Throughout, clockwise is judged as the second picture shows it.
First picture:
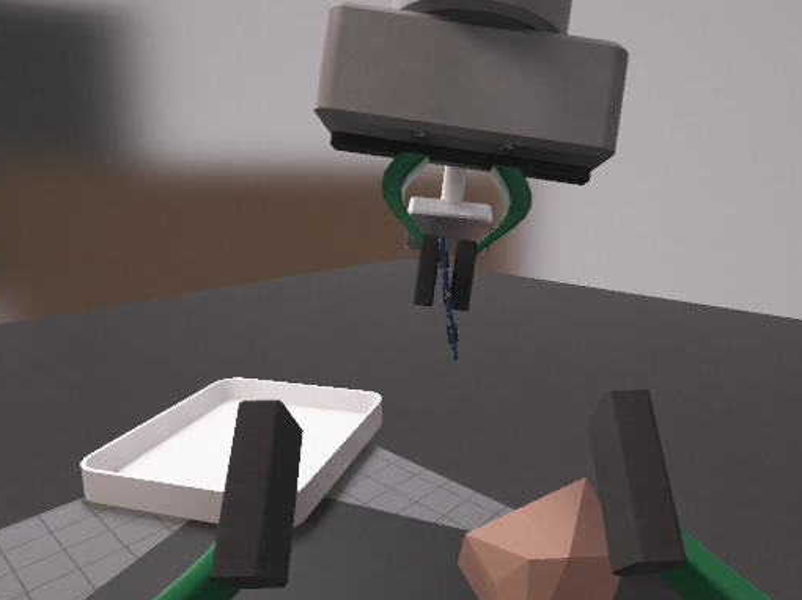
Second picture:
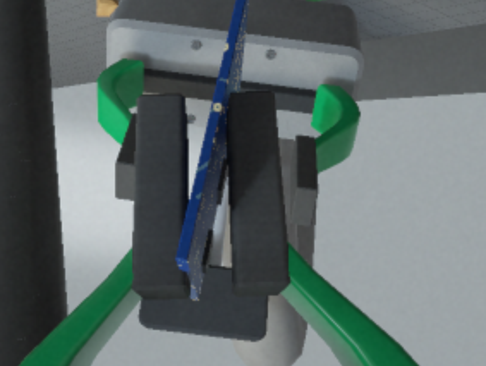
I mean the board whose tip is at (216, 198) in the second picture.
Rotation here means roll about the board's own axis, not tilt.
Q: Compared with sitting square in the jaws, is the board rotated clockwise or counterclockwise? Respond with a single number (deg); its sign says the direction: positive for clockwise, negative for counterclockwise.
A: 15

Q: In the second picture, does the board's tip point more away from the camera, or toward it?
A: Away
